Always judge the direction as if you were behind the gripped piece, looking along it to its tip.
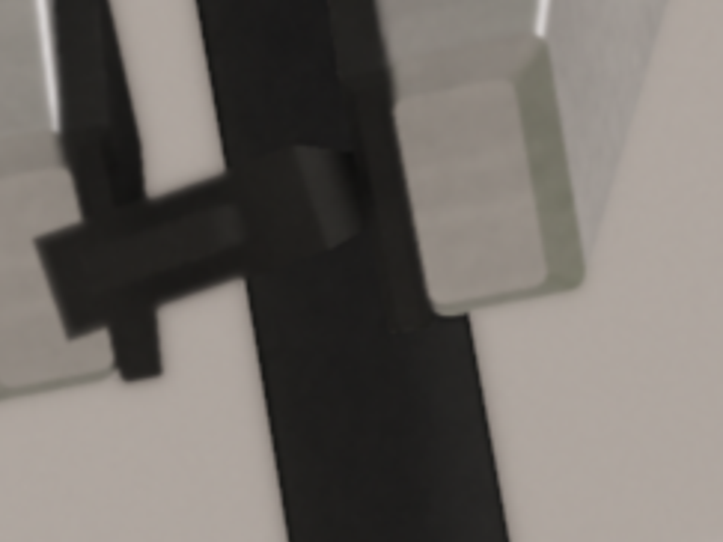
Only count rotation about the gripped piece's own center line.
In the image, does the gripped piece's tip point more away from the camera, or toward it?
toward
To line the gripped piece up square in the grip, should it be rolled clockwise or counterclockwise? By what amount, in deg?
8° counterclockwise
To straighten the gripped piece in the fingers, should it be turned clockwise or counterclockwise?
counterclockwise
